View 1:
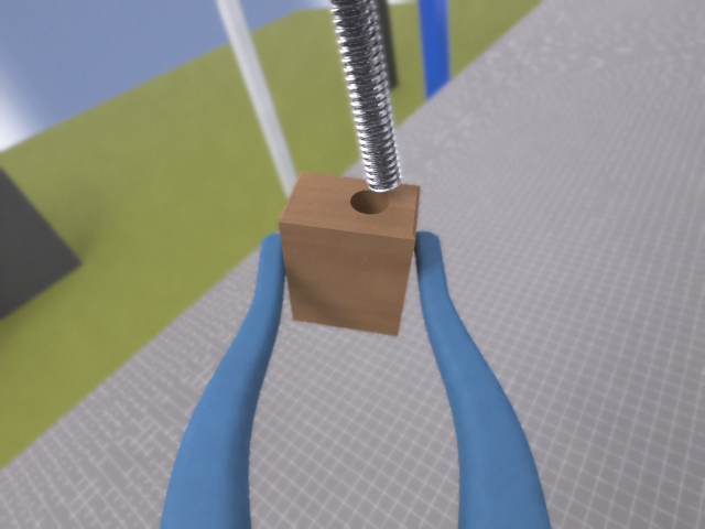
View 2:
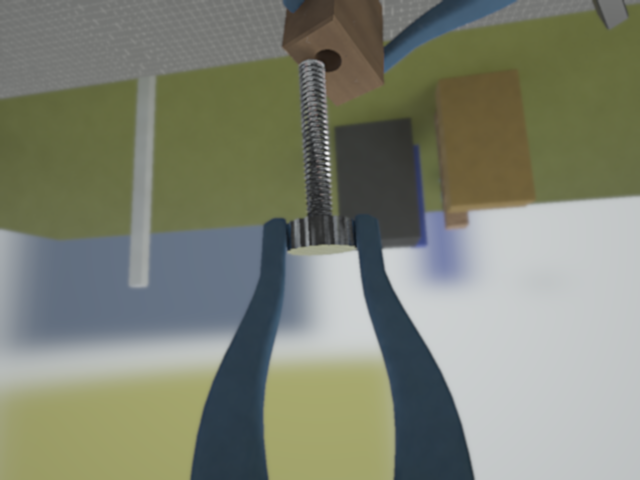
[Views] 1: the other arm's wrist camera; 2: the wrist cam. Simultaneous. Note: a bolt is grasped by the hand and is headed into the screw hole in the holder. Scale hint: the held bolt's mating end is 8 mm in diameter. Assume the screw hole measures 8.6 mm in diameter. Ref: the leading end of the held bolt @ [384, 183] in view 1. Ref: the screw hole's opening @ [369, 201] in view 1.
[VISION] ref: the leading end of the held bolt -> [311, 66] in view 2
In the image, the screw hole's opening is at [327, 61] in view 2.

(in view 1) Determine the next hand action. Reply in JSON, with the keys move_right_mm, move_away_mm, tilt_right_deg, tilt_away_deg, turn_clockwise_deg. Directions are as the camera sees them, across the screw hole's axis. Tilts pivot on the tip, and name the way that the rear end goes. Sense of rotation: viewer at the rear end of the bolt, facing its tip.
{"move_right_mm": -3.1, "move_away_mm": -3.6, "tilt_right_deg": 13, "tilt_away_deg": -3, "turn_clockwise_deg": 0}
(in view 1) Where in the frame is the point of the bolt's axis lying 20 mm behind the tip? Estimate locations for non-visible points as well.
[368, 95]
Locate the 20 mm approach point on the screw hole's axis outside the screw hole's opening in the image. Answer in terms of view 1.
[374, 118]
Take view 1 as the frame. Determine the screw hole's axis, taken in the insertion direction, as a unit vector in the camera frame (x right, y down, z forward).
[-0.02, 0.68, 0.74]
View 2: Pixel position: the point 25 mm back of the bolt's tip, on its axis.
[315, 145]
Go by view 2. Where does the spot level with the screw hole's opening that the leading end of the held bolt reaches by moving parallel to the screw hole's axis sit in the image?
[311, 60]
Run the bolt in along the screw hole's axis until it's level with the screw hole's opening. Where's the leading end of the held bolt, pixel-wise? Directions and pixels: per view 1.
[383, 192]
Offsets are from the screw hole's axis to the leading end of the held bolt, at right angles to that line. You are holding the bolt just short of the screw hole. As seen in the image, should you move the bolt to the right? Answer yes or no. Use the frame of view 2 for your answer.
Yes
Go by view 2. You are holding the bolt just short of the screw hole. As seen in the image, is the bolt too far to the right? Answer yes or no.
No
